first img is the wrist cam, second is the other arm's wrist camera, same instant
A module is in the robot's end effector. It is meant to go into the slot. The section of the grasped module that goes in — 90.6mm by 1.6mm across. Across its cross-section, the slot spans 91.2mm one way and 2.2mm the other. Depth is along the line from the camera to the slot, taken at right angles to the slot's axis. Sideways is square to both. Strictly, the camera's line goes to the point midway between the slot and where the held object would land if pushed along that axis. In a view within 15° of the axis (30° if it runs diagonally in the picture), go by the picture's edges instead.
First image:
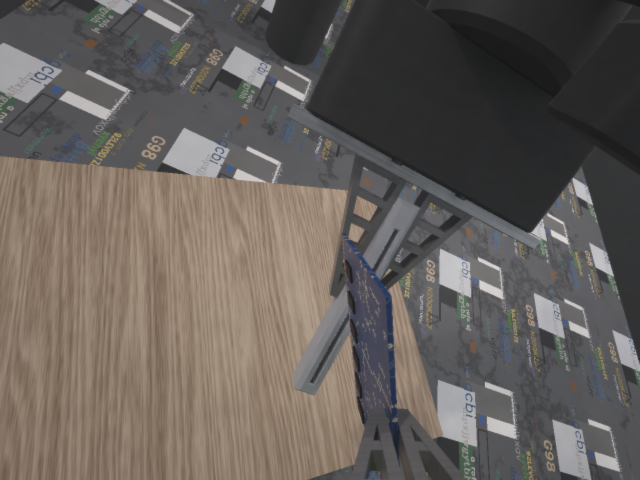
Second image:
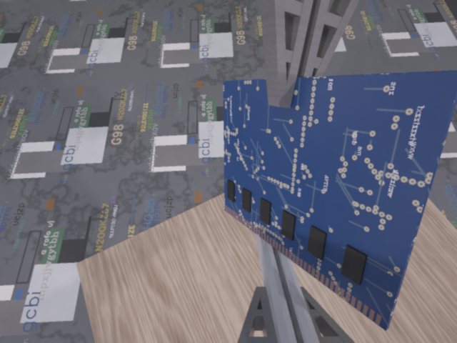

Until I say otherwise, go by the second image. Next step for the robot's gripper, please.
Turn the module 33° clockwise, as seen from its tail end. Shift the module 0.09 cm right and 0.36 cm closer to the camera. Then push it straight in.

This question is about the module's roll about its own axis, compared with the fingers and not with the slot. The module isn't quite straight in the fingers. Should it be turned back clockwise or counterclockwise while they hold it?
It should be turned back clockwise, 7 degrees.

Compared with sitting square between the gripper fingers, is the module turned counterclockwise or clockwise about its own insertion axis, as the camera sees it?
Counterclockwise
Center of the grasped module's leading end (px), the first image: (351, 323)
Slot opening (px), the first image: (352, 311)
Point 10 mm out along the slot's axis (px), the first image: (356, 320)
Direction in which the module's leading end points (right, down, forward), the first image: [-0.11, -0.29, 0.95]
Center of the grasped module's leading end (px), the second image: (279, 250)
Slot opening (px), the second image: (280, 267)
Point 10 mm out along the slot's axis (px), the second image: (282, 248)
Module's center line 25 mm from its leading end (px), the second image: (284, 198)
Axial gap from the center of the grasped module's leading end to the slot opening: 0.61 cm
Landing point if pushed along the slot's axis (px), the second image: (278, 262)
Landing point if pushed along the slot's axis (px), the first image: (348, 317)

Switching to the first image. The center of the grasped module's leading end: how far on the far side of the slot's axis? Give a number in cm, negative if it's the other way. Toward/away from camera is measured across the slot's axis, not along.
0.25

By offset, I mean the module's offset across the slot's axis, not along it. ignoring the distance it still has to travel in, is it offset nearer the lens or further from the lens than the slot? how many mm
further from the lens, 2.5 mm
